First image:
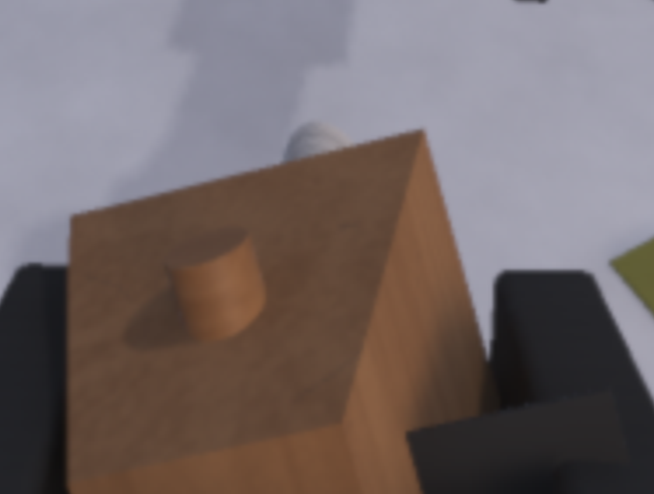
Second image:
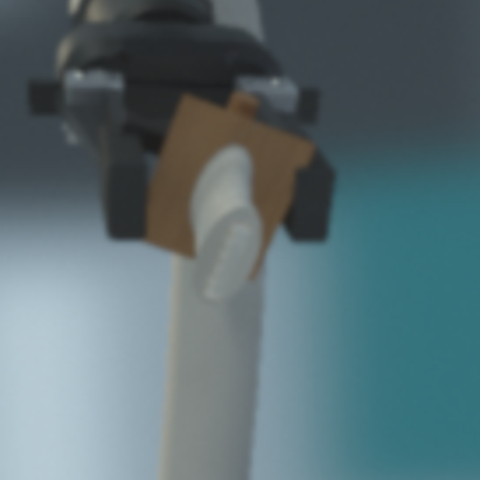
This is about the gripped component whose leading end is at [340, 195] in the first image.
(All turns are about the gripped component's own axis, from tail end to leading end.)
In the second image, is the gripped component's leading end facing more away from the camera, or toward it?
toward

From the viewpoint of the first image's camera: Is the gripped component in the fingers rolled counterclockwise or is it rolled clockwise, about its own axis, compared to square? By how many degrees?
17.2° counterclockwise

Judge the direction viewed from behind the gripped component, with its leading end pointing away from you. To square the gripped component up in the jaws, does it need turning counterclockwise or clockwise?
clockwise

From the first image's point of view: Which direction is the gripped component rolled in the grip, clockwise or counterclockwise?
counterclockwise
